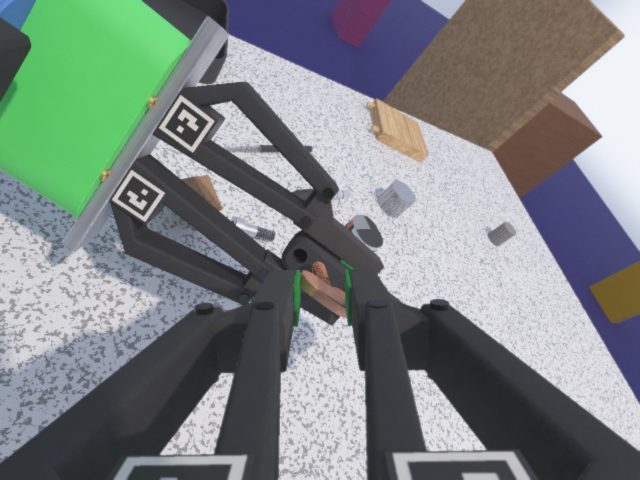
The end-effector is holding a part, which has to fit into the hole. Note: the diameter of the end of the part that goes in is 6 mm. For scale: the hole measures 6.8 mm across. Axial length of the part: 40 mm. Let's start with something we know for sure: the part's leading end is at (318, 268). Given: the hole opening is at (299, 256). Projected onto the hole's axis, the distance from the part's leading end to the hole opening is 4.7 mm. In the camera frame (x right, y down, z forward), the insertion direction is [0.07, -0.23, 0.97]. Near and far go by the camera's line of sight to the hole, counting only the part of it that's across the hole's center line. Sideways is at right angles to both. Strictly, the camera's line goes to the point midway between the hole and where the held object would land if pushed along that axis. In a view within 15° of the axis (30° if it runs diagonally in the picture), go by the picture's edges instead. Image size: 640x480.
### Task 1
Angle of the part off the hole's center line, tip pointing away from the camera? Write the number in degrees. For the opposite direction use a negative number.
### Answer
+3

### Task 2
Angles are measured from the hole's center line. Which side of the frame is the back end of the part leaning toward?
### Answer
Right

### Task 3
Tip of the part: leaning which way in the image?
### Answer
Left

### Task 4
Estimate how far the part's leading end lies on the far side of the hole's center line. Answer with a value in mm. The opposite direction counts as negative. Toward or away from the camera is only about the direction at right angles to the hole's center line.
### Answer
+1
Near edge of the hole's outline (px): (302, 249)
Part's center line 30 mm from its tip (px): (324, 291)
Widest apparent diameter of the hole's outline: 16 px
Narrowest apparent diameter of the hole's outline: 15 px
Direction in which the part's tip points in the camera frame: [-0.08, -0.23, 0.97]
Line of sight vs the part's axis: 17°
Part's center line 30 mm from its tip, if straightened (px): (311, 291)
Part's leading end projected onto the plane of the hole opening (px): (318, 265)
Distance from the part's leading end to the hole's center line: 9 mm
